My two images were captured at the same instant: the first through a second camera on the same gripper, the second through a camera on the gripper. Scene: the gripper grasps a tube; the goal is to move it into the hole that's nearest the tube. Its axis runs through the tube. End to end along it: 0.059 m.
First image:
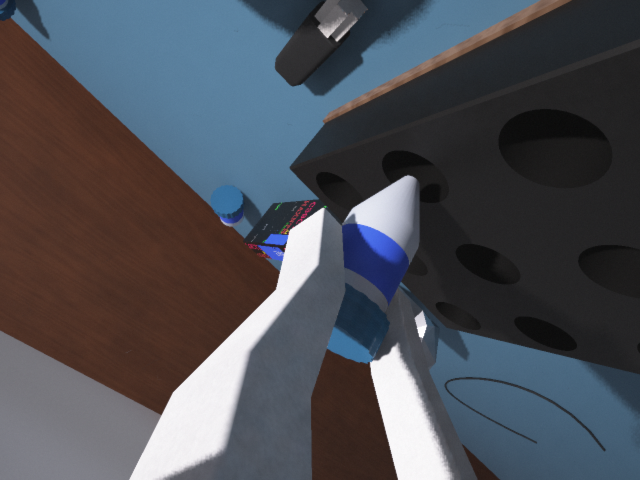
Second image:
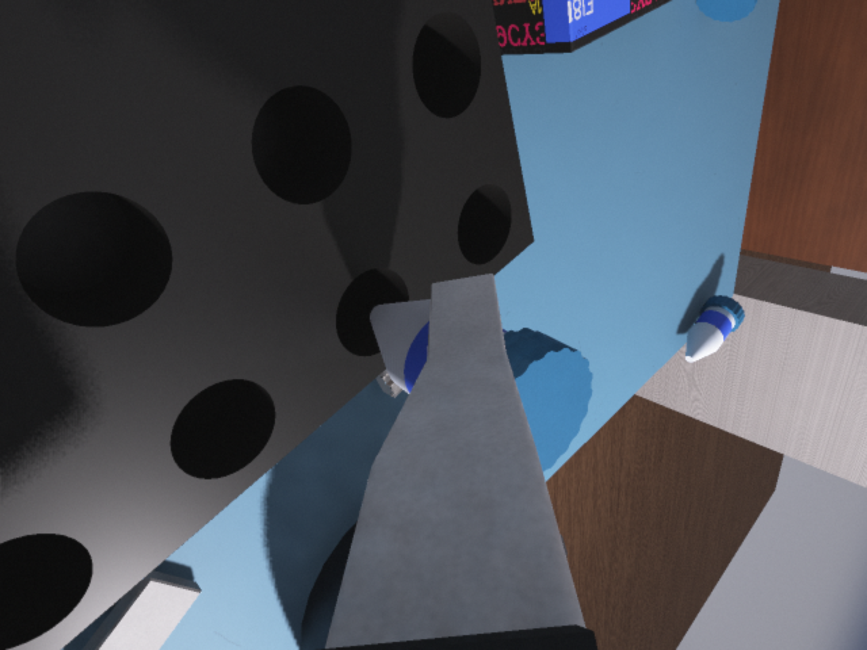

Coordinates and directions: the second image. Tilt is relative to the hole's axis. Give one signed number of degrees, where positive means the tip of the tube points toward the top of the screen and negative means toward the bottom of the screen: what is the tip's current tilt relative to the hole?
5.2
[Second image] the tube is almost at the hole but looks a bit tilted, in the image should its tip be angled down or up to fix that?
its tip should be angled down.
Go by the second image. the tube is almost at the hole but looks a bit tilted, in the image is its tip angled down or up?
its tip is angled up.
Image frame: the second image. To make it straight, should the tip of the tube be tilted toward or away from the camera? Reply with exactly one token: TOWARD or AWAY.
TOWARD
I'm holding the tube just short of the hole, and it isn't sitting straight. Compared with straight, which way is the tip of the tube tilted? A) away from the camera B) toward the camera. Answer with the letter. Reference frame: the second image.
A
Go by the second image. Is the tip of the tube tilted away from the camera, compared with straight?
Yes
